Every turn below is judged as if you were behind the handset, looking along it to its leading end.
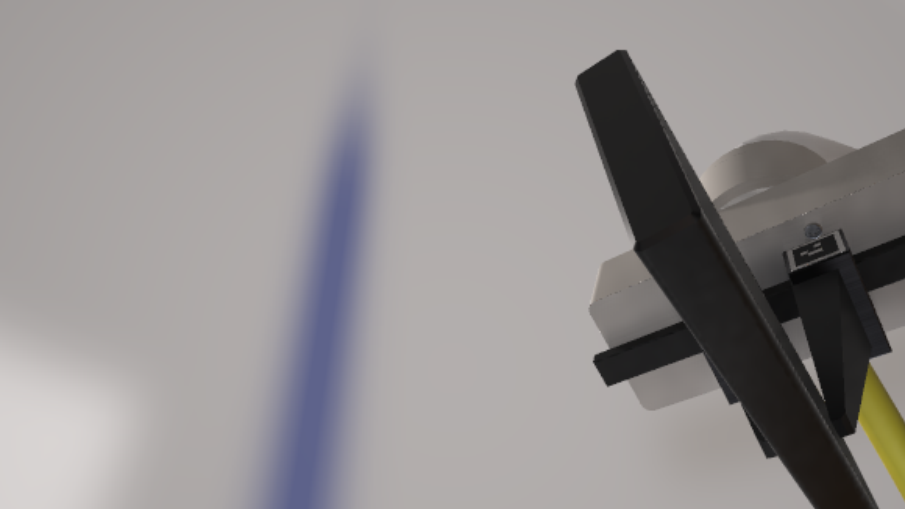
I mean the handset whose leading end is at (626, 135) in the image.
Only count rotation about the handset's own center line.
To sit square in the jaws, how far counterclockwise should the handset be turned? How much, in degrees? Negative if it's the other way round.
7
